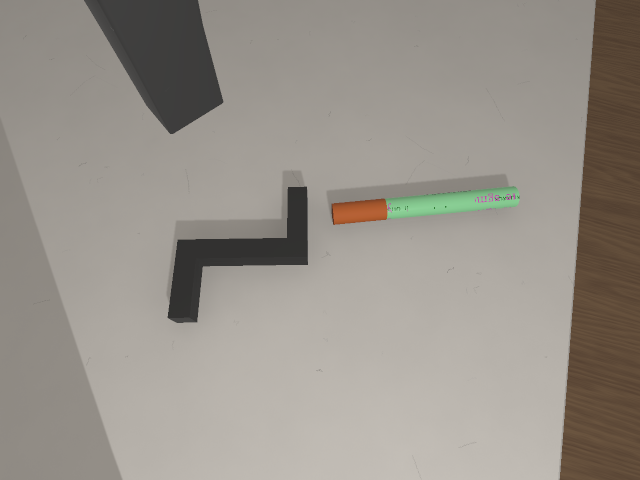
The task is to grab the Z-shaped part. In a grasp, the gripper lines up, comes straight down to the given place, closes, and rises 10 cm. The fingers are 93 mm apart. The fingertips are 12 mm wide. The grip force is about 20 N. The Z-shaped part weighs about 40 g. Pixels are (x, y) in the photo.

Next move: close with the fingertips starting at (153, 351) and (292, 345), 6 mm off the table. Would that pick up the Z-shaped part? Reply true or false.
false
